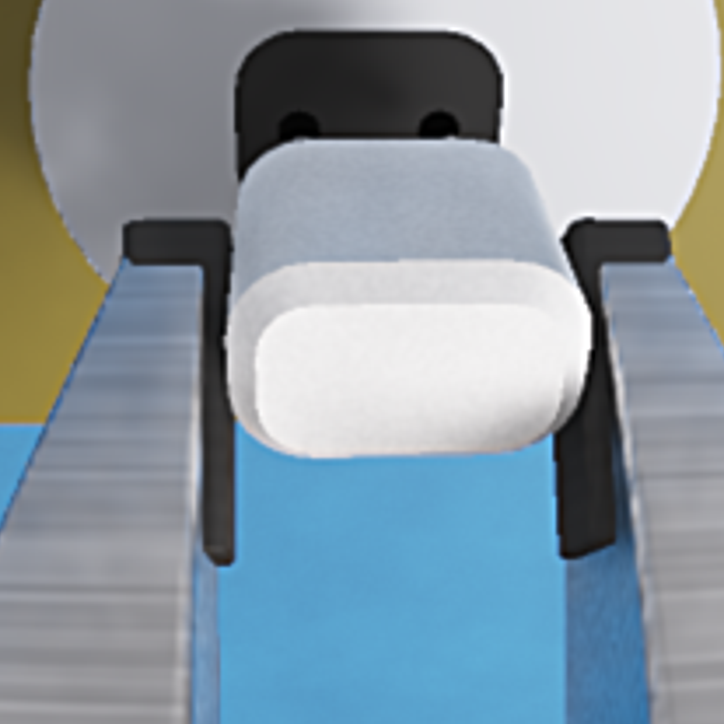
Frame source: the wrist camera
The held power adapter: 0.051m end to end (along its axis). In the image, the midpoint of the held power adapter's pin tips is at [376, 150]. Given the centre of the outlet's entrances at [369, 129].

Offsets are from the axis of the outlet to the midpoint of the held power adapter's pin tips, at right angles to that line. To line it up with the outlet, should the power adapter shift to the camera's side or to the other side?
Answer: the other side
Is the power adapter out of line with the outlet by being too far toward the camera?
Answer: Yes
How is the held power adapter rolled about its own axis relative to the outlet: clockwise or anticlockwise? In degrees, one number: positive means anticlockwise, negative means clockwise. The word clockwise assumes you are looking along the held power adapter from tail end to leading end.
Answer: 1
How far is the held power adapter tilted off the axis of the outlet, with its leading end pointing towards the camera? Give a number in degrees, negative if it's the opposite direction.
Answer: -2
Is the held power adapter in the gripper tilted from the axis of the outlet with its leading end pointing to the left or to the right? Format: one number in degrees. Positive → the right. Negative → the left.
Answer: 1
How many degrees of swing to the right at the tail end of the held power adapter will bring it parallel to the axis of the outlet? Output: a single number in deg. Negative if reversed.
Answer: 1
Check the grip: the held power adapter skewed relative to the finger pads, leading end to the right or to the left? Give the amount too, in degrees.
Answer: 0 degrees
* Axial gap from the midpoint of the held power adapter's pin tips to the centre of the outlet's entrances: 9.1 mm
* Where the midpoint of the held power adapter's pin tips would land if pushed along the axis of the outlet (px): [369, 120]
